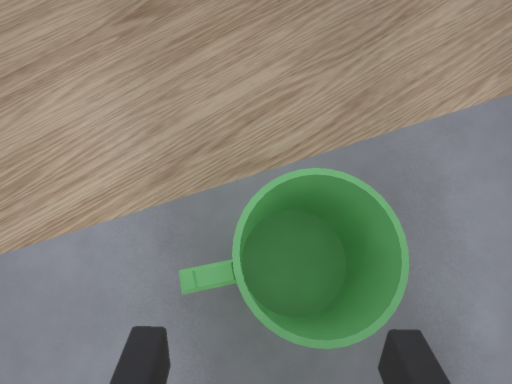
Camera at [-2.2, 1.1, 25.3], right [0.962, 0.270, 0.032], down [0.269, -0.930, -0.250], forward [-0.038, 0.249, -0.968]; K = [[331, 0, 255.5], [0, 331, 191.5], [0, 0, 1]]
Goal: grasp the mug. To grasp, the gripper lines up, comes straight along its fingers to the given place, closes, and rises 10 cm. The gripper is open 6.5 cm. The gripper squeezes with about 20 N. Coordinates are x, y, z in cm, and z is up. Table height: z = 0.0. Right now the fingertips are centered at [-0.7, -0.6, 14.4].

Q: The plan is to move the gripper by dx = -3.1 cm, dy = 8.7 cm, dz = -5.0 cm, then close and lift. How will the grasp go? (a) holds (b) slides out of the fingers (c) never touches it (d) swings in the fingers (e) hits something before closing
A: c

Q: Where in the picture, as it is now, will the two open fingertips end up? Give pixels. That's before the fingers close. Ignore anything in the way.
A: [190, 134] and [315, 137]

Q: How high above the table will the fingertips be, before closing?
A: 9.3 cm
